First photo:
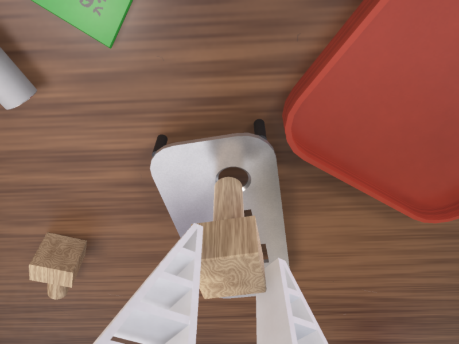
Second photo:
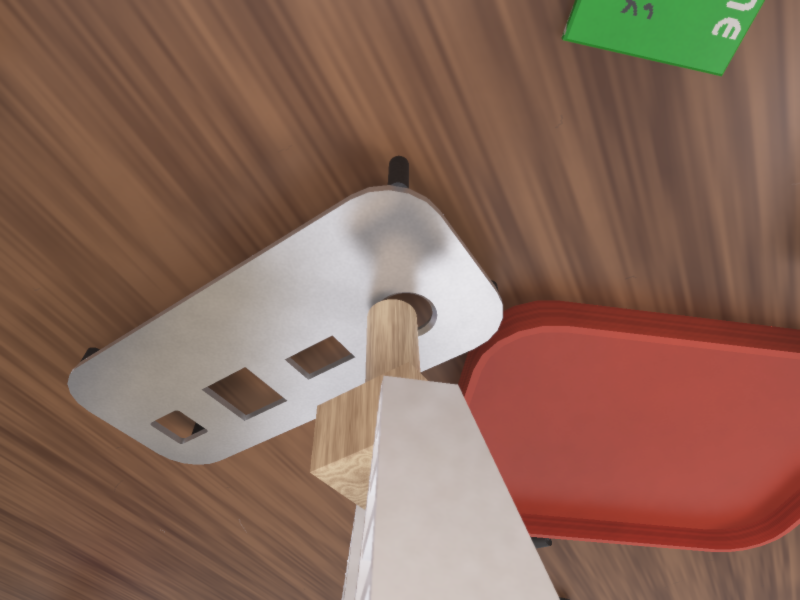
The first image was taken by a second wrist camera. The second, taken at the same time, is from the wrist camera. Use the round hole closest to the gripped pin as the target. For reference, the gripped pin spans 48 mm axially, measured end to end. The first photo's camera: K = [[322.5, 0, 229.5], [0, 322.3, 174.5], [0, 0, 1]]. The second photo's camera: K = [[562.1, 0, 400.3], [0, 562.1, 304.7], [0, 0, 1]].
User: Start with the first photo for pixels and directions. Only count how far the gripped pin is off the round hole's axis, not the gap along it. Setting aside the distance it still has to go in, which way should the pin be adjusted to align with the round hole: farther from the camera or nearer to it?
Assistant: Nearer
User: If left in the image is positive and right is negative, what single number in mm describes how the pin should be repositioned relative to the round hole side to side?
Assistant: -2.2 mm
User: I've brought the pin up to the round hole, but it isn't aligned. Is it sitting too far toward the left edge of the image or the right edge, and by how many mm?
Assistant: The left edge, 2.2 mm
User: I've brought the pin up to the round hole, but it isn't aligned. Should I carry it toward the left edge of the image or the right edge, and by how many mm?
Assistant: The right edge, 2.2 mm
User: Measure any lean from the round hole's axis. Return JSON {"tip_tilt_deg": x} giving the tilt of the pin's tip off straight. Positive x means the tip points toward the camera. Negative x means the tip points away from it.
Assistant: {"tip_tilt_deg": -2}
